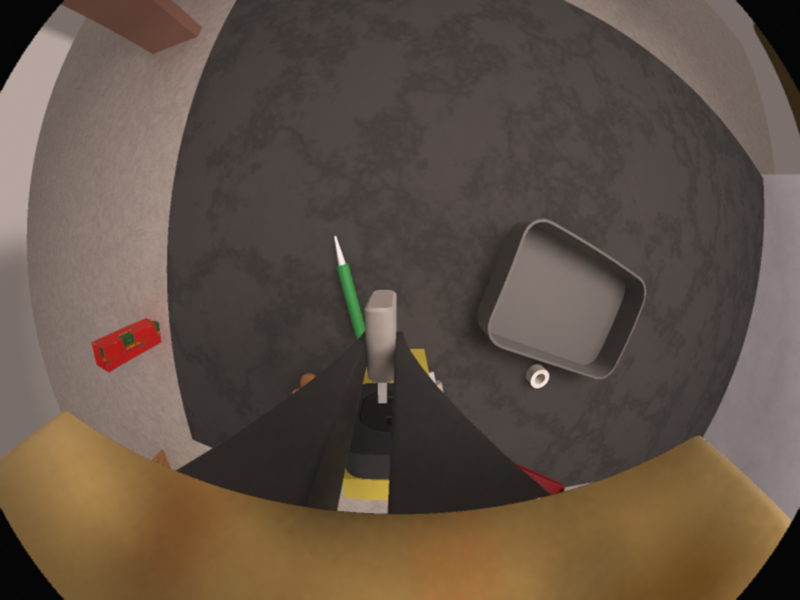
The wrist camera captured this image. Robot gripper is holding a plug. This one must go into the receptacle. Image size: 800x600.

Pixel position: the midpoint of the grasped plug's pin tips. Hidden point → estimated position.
(384, 389)
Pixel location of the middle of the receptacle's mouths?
(390, 409)
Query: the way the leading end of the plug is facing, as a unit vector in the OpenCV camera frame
[0.00, 0.97, 0.23]
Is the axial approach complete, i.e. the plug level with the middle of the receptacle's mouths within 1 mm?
No
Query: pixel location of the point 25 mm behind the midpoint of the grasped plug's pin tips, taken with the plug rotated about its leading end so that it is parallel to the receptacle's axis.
(383, 347)
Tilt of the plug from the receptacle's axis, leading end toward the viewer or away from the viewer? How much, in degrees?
0°
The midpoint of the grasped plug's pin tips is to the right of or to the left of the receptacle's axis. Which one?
Left
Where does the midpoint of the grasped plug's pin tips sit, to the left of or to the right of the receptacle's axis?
Left
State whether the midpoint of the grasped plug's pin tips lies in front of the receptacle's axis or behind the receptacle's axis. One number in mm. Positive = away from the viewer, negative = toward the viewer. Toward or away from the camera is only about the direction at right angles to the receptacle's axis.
-11
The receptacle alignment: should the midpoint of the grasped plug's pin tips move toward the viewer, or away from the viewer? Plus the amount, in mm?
11 mm away
